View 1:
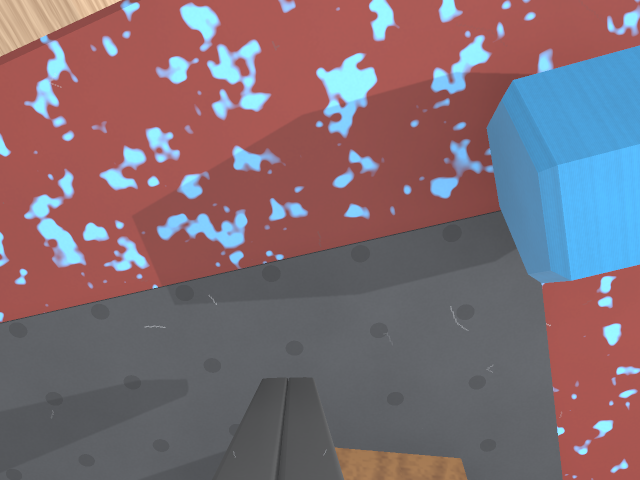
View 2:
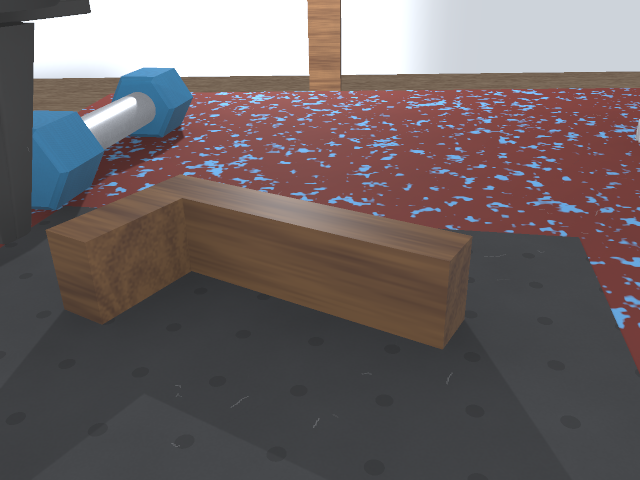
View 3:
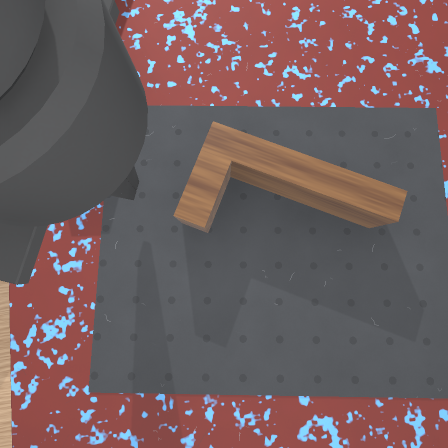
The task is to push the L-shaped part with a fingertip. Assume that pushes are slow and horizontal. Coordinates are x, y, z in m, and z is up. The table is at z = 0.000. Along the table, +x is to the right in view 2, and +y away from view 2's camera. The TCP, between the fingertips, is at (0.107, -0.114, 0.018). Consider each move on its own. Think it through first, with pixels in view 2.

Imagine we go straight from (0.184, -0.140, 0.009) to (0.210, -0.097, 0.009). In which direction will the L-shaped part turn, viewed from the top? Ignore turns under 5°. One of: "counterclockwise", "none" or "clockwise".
Center of mass: (248, 250)
Path: (187, 286) to (266, 237)
Looking along the push, its line passes 0.012 m left of the center of mass.
Pushing on the left turns it clockwise.
Answer: clockwise

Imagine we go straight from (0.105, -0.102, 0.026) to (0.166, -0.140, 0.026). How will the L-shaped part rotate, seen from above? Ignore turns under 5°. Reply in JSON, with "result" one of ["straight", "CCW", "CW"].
Center of mass: (248, 250)
Path: (15, 209) to (134, 245)
Looking along the push, its line passes 0.033 m right of the center of mass.
Pushing on the right turns it counterclockwise.
Answer: {"result": "CCW"}

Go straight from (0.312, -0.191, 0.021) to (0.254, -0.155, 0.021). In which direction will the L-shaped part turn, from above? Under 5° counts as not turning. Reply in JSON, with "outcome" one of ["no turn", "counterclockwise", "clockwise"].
Center of mass: (248, 250)
Path: (584, 330) to (375, 275)
The line of the push goes through the center of mass.
That leaves almost no lever to turn it.
Answer: {"outcome": "no turn"}

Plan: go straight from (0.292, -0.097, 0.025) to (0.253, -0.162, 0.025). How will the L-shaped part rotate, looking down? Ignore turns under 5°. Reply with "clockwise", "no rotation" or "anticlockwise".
Center of mass: (248, 250)
Path: (452, 200) to (377, 274)
Looking along the push, its line passes 0.059 m left of the center of mass.
Pushing on the left turns it clockwise.
Answer: clockwise

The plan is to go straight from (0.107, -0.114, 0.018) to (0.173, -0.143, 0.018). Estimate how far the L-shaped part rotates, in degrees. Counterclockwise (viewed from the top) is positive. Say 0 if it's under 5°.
Center of mass: (248, 250)
Path: (13, 238) to (154, 269)
Looking along the push, its line passes 0.029 m right of the center of mass.
Pushing on the right turns it counterclockwise.
Answer: 15
